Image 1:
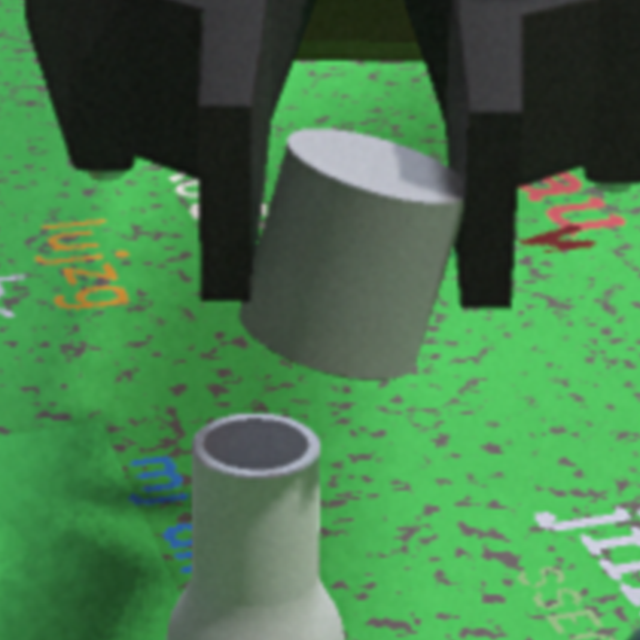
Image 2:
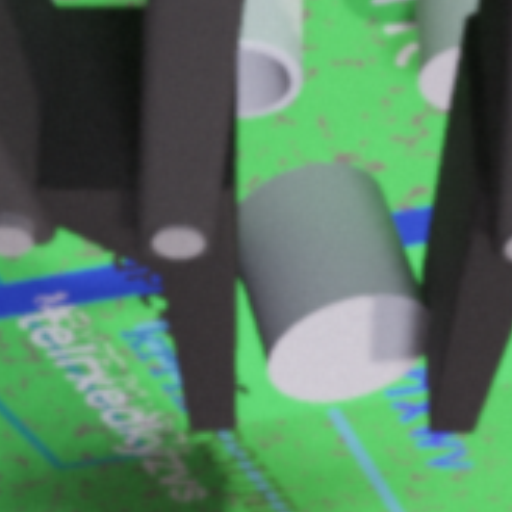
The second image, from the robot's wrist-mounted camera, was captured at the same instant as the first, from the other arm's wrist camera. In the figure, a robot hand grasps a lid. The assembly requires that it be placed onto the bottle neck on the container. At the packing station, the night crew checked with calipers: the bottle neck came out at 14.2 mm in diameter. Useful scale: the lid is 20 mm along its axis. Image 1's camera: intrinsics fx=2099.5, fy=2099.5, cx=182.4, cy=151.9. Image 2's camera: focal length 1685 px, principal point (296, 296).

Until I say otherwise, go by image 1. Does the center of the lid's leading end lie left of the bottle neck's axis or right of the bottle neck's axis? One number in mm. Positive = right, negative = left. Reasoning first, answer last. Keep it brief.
Leading end at (326, 339), bottle neck at (256, 443)
Gap along the axis ≈ 15.7 mm
Pushed straight on, it lands at (324, 471)
Its miss has a component of 68.4 px right
Scale that way ≈ 9.25 px/mm
Offset = 68.4 / 9.25 = 7.4 mm
=> 7.4
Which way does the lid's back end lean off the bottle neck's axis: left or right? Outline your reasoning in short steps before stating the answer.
Leading end at (326, 339)
10 mm back along its center line: (352, 252)
If it were straight, that would be at (328, 251)
The difference has a component of 24.9 px right
At about 9.77 px/mm, that's 24.9 / 9.77 = 2.5 mm
Its back end leans asin(2.5 / 10) = 14° that way, so its leading end points left
=> Right
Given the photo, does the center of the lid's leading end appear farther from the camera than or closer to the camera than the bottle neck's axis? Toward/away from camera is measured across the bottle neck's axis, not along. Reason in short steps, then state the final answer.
Image 1: leading end at (326, 339), bottle neck at (256, 443)
Image 2: leading end at (305, 216), bottle neck at (242, 81)
Let g be the gap along the axis, d the offset away from image 1's camera, and s the offset to the right in image 1
s ≈ 7.4 mm
In image 1 it looks 10.8 mm out along the axis: 0.87 g + 0.49 d - 0.01 s = 10.8
In image 2 it looks 15.5 mm out along the axis: 0.77 g - 0.63 d - 0.03 s = 15.5
Solving: g = 15.7 mm, d = -5.7 mm
=> Closer
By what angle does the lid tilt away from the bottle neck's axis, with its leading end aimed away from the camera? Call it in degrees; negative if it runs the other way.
-5
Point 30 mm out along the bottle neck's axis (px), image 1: (257, 190)
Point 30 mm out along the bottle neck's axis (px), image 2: (239, 294)
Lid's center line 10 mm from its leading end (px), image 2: (328, 282)
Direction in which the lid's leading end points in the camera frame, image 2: [-0.26, -0.77, 0.58]
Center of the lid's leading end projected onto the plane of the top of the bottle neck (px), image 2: (304, 110)
